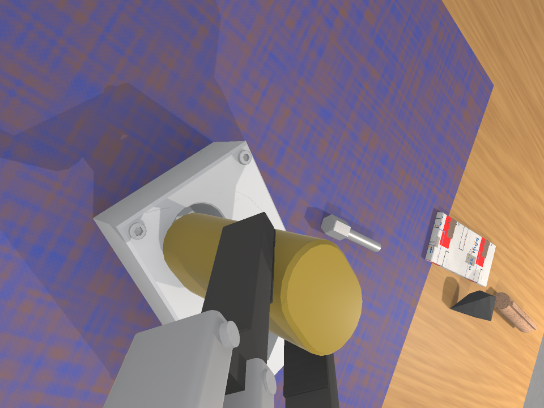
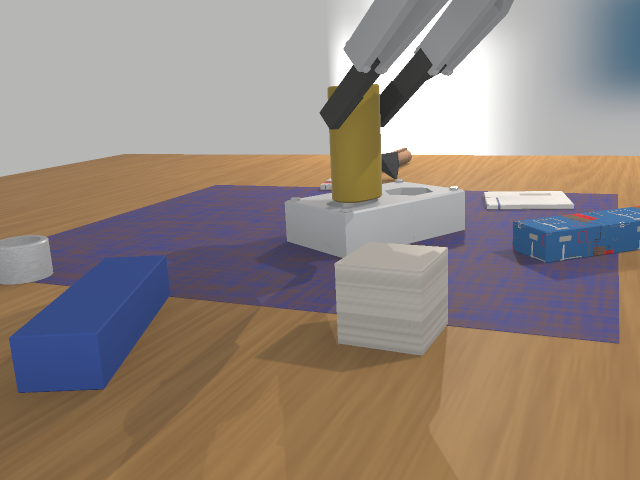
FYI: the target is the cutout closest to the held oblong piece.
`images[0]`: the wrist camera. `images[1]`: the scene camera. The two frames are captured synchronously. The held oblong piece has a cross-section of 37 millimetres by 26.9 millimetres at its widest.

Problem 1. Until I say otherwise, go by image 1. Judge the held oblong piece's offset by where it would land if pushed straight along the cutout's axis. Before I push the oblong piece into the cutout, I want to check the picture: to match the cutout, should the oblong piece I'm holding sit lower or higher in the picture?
higher
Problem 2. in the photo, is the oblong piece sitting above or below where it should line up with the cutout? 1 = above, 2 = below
2
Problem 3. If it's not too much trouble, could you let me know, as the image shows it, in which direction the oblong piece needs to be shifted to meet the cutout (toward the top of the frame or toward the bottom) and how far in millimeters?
Toward the top of the frame, 4.4 mm
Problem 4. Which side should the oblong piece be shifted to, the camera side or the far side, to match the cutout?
The far side, 3.5 mm.
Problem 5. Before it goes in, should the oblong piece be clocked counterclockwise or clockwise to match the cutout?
clockwise
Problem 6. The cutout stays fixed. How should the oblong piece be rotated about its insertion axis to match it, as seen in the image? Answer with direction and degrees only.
clockwise 8 degrees
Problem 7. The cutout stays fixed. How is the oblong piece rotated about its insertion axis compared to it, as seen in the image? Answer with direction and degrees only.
counterclockwise 8 degrees
